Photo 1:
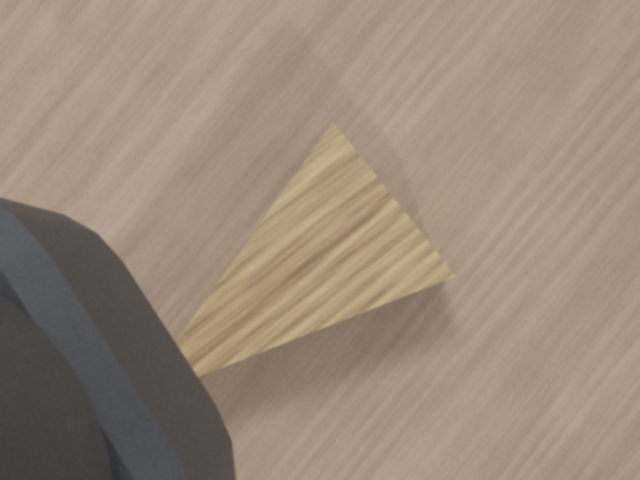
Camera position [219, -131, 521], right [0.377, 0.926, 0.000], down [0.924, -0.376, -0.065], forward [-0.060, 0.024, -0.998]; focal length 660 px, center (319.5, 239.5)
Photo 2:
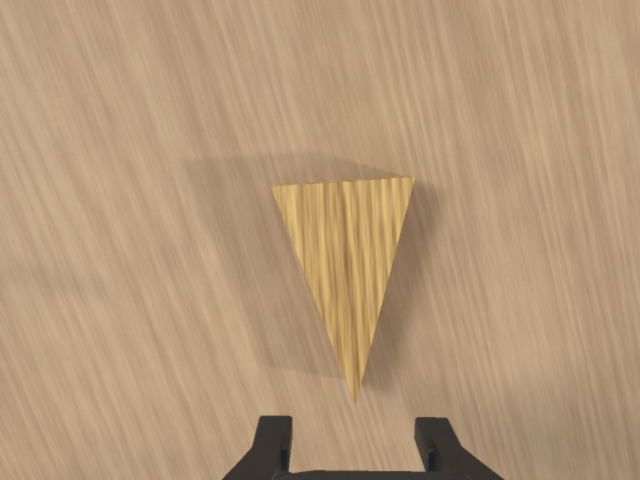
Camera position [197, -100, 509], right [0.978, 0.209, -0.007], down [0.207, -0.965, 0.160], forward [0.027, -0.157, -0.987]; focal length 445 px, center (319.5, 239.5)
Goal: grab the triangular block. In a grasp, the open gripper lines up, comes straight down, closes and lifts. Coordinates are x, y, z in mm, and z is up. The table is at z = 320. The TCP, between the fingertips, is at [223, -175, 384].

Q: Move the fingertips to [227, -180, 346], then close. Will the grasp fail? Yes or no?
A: Yes
